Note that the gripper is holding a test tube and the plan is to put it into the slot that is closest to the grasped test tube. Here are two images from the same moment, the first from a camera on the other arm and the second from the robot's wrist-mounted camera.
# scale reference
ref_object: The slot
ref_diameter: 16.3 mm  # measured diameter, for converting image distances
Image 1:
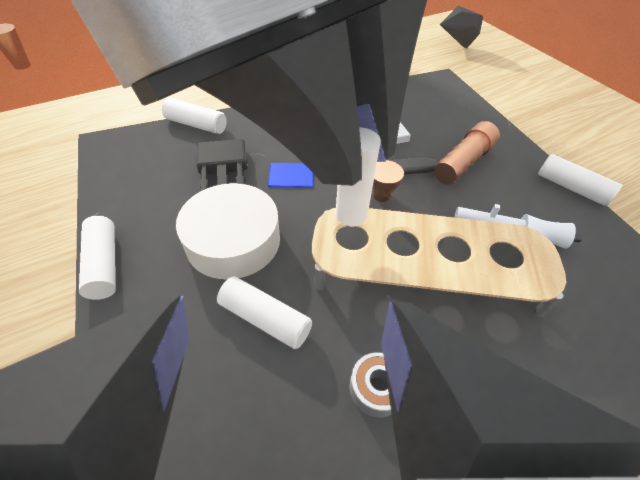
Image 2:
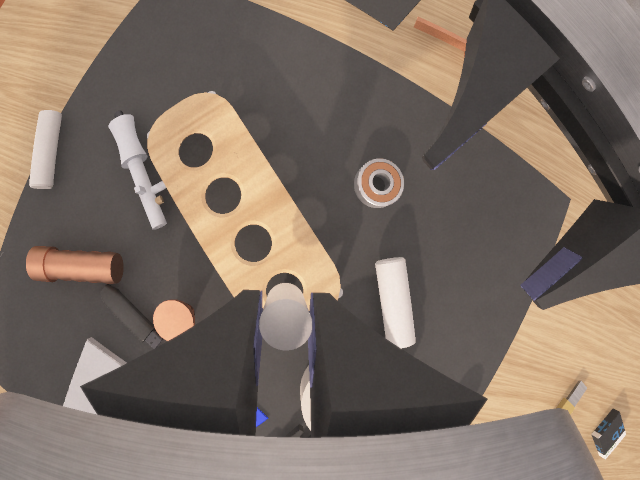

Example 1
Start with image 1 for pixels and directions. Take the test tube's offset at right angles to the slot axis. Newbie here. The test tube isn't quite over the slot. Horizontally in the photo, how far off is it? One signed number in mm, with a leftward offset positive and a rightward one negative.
+2 mm
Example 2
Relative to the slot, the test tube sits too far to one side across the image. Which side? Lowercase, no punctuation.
left
